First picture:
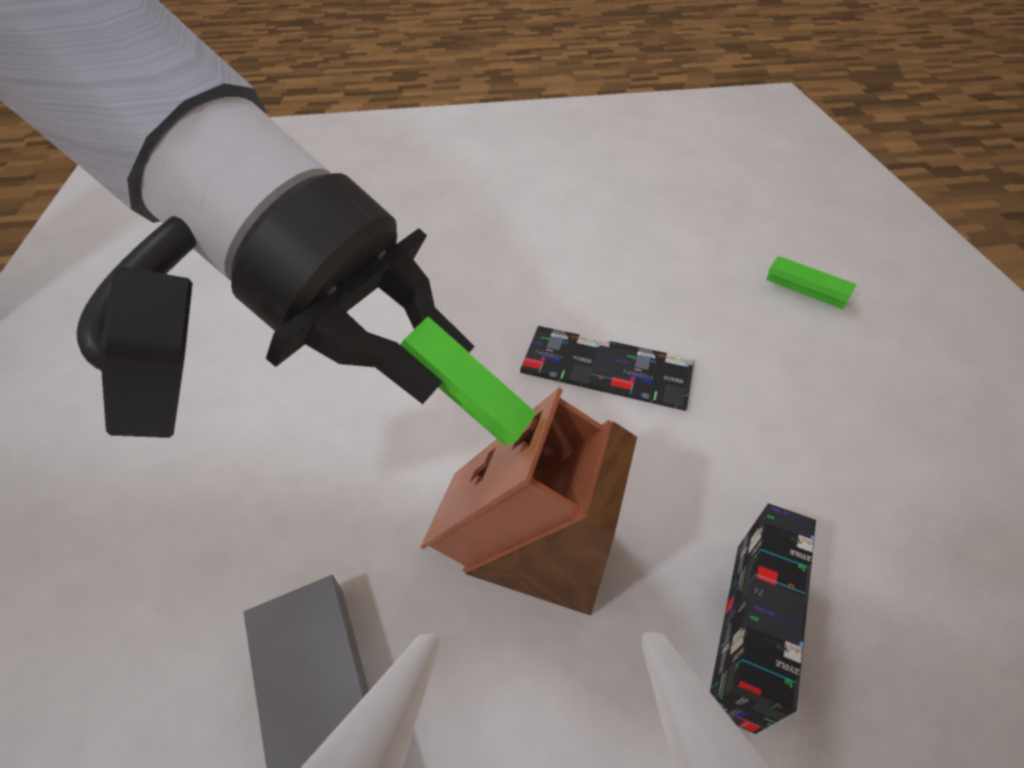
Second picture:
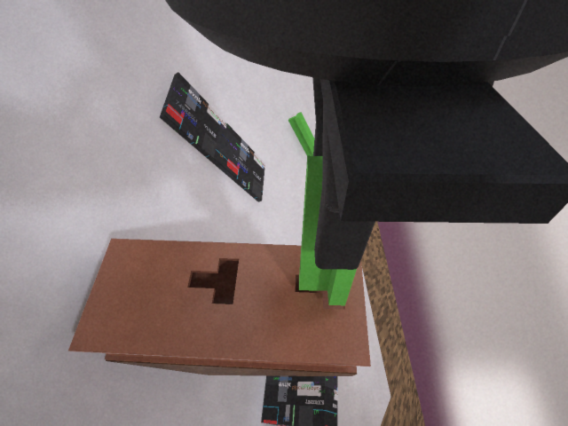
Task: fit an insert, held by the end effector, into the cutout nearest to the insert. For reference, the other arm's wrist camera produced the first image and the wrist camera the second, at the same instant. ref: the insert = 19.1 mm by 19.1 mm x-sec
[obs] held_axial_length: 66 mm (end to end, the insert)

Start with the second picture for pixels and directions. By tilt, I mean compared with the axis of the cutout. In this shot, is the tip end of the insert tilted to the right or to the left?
It's tilted to the right.

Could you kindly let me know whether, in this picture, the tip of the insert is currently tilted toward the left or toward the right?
The tip is tilted toward the right.

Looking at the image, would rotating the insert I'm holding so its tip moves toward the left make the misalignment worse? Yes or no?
No

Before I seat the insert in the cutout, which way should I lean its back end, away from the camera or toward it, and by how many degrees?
Toward the camera, by 11 degrees.

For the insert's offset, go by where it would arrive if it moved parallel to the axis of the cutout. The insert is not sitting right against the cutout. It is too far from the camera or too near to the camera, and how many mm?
Too near to the camera, by 1.6 mm.

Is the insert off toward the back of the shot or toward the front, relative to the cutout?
Toward the front

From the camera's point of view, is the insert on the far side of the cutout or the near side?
The near side

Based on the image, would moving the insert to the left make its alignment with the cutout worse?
No

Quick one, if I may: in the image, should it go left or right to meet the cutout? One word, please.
left

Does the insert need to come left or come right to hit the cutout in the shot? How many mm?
Left, 0.7 mm
